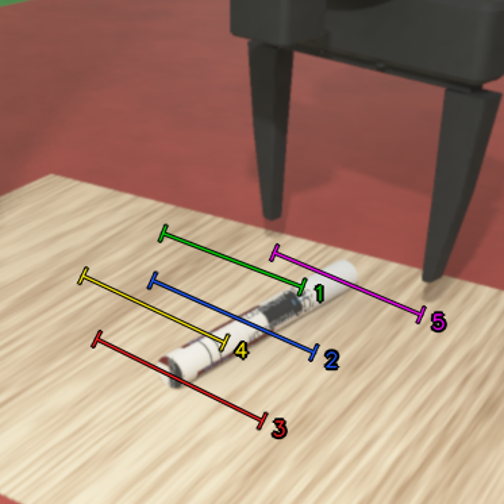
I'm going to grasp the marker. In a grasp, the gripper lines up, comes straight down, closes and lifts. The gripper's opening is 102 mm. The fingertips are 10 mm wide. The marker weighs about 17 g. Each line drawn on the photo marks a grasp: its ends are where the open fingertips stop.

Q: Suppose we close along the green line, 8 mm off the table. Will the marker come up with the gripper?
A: No
